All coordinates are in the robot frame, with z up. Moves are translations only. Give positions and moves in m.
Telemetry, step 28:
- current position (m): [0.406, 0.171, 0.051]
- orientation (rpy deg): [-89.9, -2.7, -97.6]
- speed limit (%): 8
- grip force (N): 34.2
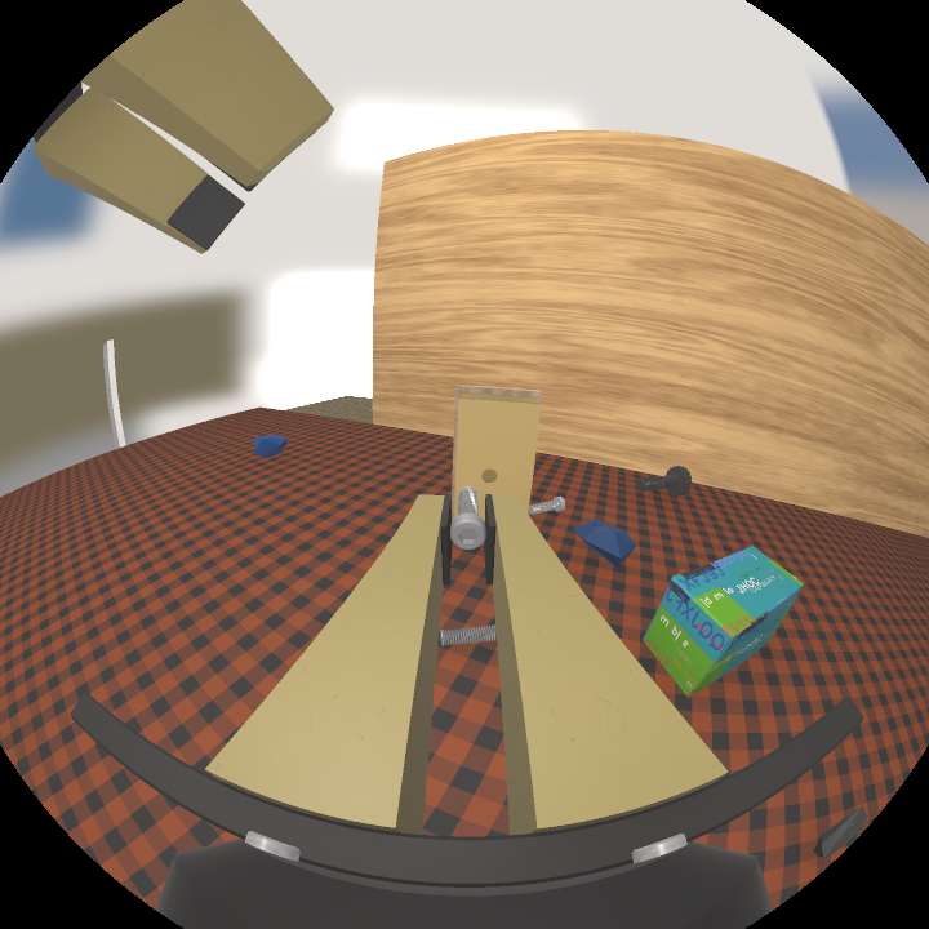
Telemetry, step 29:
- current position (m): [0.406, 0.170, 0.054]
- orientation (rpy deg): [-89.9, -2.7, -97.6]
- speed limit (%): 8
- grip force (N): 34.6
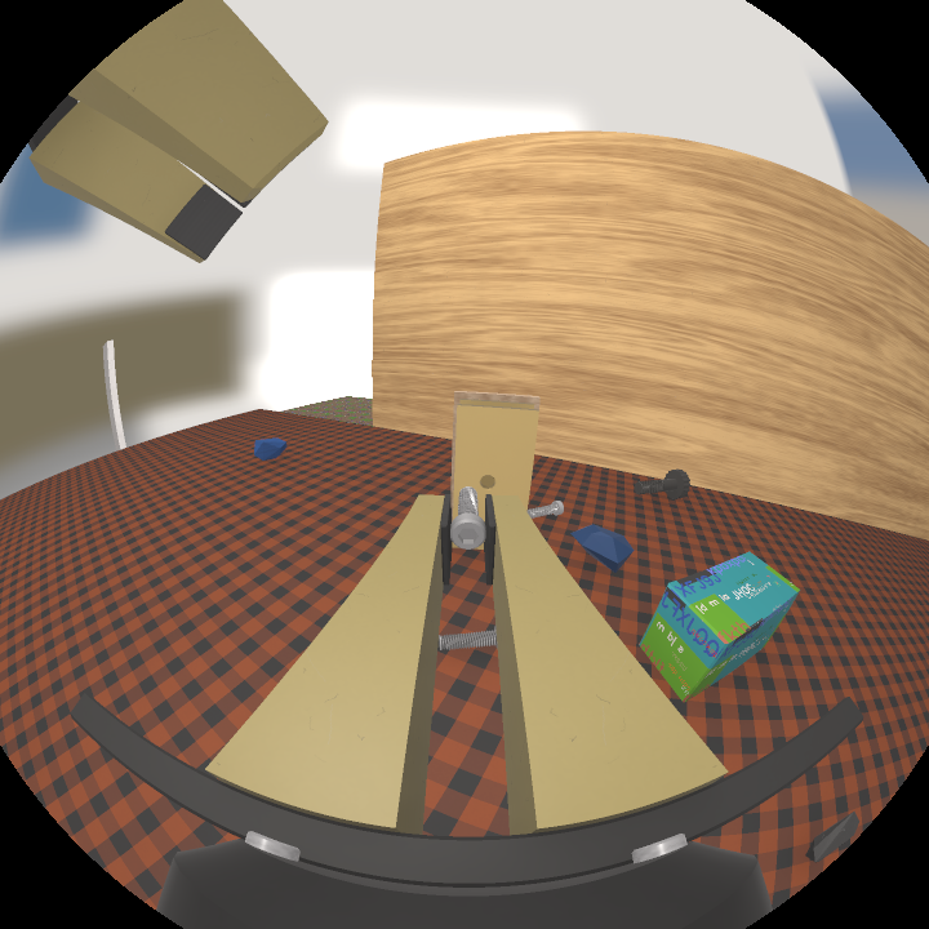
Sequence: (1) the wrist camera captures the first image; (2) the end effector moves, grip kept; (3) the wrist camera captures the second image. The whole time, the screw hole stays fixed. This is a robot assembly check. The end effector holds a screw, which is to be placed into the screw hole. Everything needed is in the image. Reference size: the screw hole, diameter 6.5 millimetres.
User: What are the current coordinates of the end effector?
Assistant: [0.406, 0.170, 0.054]
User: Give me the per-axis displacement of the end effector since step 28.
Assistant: [0.000, -0.001, 0.003]
